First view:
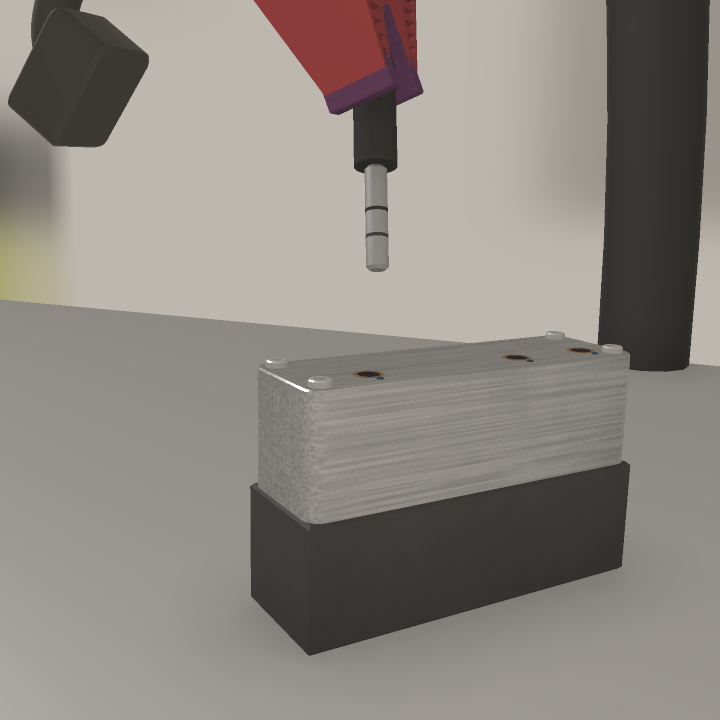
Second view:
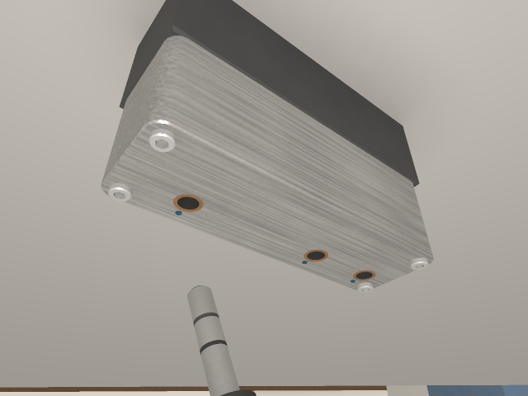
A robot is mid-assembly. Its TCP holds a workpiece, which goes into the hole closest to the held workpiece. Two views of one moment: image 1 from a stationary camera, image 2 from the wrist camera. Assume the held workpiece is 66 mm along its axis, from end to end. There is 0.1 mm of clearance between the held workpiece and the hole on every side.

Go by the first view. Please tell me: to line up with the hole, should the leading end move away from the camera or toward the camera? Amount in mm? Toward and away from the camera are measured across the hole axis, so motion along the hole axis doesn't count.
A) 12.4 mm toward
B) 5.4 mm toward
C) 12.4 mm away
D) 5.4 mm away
B
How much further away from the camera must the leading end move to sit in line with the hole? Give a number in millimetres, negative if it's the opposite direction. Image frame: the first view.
-5.4
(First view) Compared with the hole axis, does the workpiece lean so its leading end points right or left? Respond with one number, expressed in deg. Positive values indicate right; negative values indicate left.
2
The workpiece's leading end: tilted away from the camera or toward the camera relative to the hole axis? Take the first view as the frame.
Toward
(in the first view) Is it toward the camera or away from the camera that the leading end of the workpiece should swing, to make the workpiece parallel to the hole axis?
Away
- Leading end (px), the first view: (377, 270)
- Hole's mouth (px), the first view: (368, 374)
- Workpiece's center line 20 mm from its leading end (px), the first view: (376, 200)
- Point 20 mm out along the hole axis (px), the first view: (370, 302)
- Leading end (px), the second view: (198, 290)
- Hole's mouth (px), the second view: (188, 203)
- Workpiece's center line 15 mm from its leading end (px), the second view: (211, 341)
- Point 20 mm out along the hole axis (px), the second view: (180, 262)
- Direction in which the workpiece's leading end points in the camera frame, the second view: [-0.32, -0.66, 0.68]
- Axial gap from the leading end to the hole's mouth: 28.4 mm
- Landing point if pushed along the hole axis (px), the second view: (207, 202)
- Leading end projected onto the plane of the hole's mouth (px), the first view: (375, 370)
